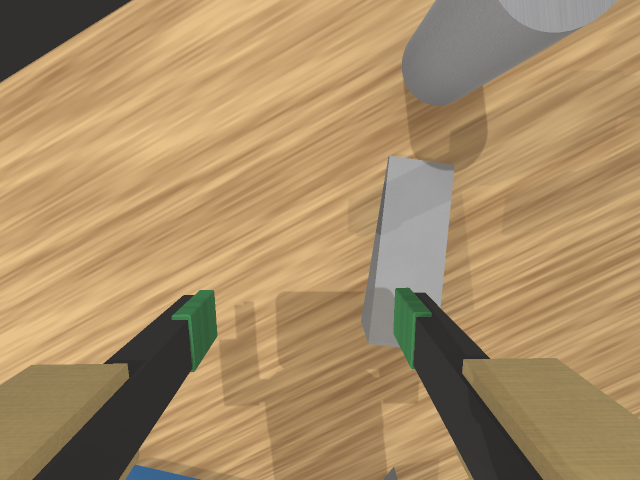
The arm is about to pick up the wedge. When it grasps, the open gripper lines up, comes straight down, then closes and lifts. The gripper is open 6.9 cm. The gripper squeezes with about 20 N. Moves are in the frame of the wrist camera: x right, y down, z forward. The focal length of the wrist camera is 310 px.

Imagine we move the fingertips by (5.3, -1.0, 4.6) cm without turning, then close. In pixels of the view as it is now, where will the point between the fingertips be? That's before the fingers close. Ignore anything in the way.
(408, 273)

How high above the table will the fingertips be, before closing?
1.4 cm

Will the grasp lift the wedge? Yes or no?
Yes

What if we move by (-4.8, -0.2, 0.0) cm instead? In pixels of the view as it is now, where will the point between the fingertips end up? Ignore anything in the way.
(180, 306)

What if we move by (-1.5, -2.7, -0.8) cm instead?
(263, 243)

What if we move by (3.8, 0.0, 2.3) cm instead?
(390, 300)

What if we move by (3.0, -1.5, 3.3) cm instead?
(368, 266)

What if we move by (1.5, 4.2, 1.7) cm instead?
(341, 397)

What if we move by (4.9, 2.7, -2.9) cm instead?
(465, 426)

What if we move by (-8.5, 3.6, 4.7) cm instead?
(151, 359)
